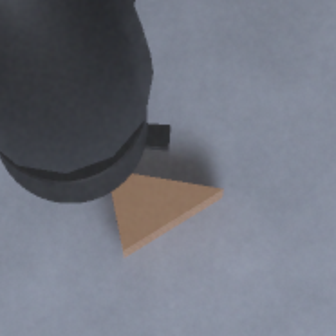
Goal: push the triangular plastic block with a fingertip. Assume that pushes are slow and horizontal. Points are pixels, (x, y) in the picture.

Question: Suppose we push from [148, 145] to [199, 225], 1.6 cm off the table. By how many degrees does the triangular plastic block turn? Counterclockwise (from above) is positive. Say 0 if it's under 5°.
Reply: -38
